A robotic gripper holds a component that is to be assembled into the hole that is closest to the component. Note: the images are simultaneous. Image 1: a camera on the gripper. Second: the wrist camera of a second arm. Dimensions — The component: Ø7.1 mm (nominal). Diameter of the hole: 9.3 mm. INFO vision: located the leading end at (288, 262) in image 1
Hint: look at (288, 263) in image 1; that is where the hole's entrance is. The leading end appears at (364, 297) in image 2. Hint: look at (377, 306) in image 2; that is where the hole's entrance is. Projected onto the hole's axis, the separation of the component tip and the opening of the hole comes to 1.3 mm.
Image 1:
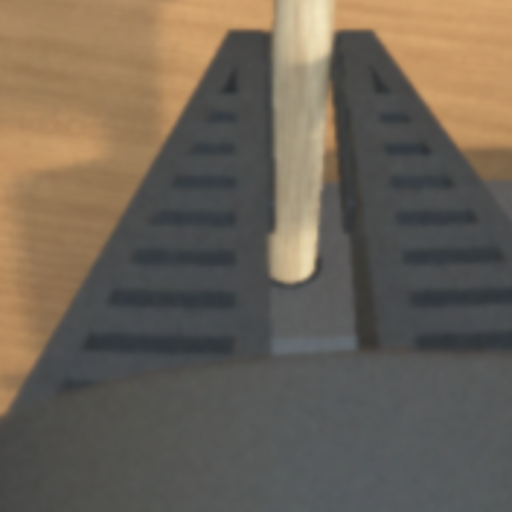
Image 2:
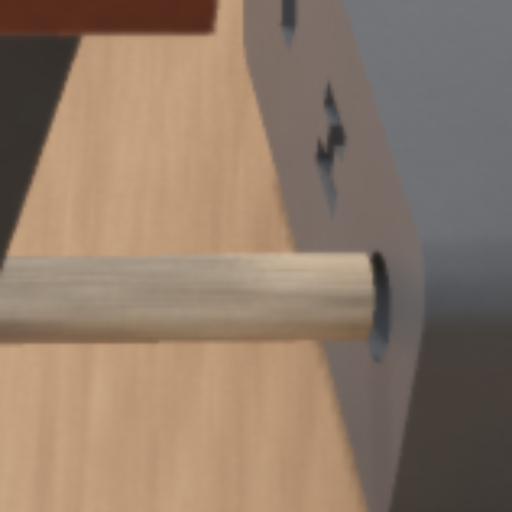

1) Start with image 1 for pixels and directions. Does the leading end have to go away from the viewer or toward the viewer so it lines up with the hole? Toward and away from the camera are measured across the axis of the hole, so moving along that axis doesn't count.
away
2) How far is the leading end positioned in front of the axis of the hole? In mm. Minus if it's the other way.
1.1
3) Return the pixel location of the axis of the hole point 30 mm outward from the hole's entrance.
(297, 101)
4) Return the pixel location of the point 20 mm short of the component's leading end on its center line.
(295, 158)
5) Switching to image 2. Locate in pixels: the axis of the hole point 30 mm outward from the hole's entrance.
(14, 311)
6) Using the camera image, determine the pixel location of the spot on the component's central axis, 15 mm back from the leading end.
(183, 298)
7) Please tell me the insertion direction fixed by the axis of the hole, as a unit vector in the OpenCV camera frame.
[0.98, 0.00, 0.22]
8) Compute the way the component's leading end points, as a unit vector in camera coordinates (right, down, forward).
[0.98, 0.00, 0.22]
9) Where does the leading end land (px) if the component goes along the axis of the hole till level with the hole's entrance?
(379, 296)
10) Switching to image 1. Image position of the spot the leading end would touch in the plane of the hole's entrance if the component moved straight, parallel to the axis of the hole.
(288, 268)
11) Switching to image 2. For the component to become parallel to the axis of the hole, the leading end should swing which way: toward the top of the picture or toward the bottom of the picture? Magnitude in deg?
0.1 degrees up
